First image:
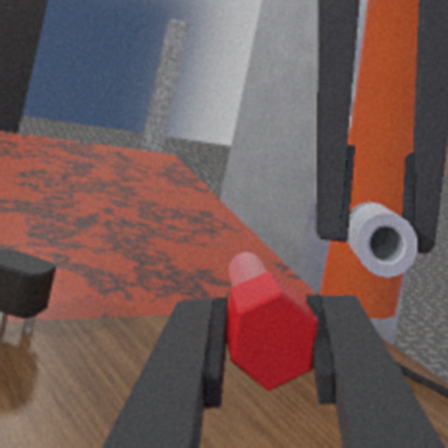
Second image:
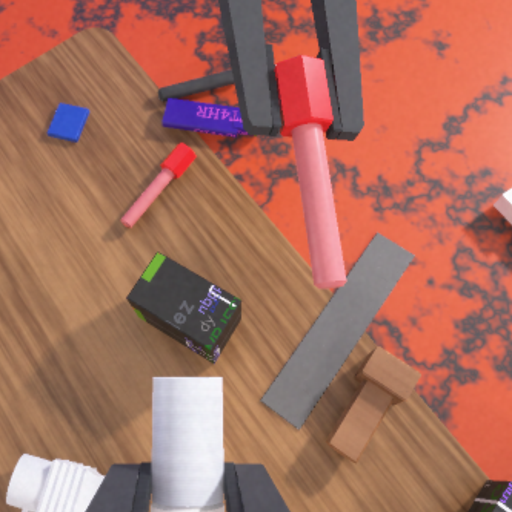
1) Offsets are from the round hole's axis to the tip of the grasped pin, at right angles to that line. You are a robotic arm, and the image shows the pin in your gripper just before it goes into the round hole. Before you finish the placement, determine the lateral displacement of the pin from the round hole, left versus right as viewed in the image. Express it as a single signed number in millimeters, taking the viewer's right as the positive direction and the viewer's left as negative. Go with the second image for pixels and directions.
+33.2 mm
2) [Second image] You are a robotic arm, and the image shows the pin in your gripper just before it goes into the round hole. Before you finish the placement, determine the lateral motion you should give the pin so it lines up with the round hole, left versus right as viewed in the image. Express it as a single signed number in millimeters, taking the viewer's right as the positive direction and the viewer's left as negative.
-33.2 mm
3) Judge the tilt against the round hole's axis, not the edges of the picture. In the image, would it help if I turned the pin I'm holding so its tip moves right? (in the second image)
No
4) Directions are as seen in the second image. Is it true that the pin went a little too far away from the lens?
Yes
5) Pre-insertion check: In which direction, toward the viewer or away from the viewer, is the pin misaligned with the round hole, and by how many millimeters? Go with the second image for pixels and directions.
Away from the viewer, 11.0 mm
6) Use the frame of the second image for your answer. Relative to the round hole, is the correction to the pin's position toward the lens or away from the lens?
Toward the lens
